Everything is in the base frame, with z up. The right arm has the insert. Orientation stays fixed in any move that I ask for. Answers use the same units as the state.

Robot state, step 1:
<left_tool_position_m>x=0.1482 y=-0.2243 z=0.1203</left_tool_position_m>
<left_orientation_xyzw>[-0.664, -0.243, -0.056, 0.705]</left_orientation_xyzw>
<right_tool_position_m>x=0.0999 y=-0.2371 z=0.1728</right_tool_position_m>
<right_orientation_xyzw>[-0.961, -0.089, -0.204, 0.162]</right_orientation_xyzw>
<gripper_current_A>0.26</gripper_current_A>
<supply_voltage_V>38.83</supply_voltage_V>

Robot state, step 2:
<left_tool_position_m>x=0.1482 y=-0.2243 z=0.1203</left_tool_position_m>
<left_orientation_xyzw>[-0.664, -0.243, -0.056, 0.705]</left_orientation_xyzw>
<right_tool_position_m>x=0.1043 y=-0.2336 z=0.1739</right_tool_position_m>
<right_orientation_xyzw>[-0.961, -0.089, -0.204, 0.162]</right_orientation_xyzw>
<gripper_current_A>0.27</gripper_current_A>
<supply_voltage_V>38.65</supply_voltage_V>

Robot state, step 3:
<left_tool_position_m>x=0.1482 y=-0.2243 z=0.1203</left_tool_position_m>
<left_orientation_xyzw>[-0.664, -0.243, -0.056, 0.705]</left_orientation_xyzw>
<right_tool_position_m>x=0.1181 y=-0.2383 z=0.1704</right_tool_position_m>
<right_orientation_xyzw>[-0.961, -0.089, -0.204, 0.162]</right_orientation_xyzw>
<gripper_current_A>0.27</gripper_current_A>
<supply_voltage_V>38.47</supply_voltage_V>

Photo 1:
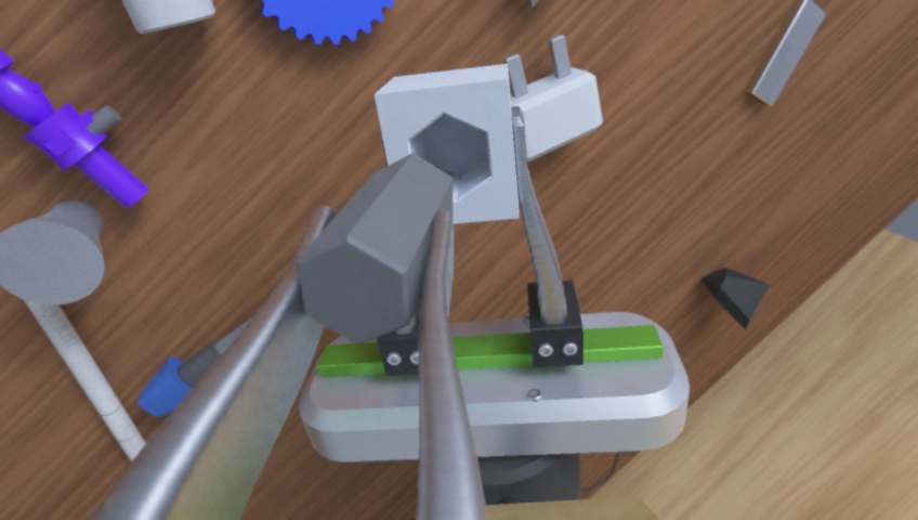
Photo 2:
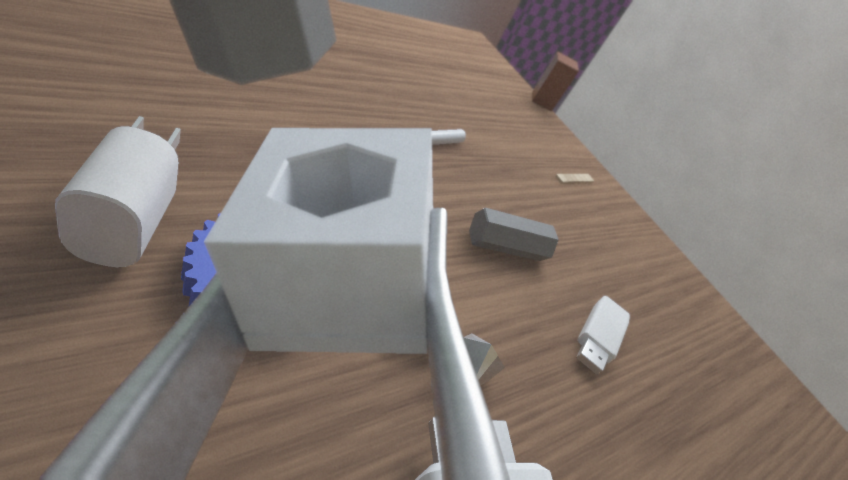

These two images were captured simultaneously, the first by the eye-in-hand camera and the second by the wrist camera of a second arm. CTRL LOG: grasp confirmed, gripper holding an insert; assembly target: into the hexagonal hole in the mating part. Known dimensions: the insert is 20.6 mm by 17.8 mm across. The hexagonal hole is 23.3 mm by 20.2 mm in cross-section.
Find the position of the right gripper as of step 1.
x=0.0999 y=-0.2371 z=0.1728
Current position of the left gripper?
x=0.1482 y=-0.2243 z=0.1203
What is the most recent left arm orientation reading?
[-0.664, -0.243, -0.056, 0.705]
